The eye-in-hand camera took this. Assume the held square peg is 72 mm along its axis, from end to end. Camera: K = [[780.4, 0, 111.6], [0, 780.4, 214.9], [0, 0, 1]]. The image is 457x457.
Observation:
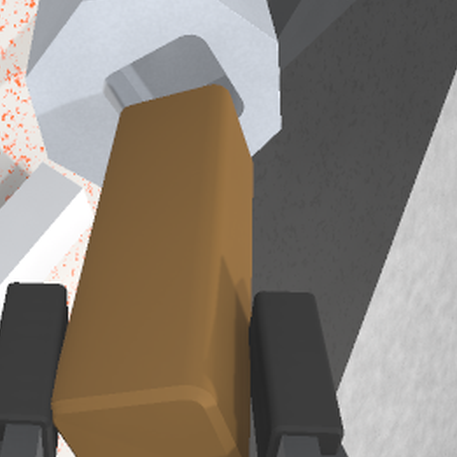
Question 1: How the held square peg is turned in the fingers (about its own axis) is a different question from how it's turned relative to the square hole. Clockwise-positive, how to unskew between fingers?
+22°

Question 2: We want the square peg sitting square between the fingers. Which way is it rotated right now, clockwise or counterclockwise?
Right now it's rotated counterclockwise, by 22°.

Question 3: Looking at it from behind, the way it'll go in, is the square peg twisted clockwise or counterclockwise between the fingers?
counterclockwise

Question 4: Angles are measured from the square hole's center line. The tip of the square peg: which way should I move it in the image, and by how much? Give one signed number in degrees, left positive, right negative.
7°

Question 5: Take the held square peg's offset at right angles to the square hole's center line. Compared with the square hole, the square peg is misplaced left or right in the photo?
Right

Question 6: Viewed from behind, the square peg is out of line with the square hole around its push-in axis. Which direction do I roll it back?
Counterclockwise

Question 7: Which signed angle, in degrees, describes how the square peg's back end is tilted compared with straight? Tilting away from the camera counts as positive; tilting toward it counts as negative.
-3°

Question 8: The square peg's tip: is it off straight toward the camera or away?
Away, by 3°.

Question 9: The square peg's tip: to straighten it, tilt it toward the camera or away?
Toward, by 3°.
